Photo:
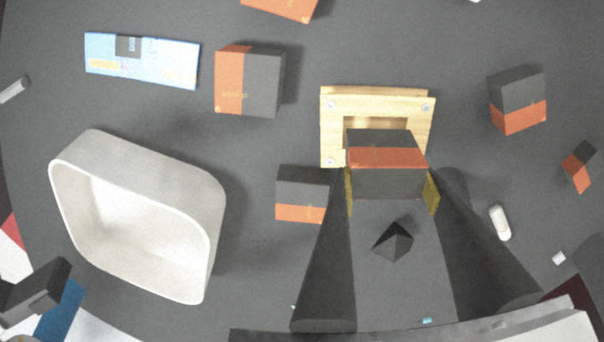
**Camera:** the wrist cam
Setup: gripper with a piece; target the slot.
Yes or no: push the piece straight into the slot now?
No. Shift the piece 1.2 mm toward the viewer. Then guide it straight in.

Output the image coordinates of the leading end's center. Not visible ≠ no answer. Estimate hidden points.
[376, 143]

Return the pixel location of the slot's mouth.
[374, 133]

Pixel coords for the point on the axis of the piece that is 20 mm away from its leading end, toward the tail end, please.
[382, 164]

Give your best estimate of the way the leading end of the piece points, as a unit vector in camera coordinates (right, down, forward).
[0.00, -0.60, 0.80]

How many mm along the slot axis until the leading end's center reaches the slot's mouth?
9.8 mm

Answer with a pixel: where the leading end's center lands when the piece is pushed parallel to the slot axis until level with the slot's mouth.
[374, 135]
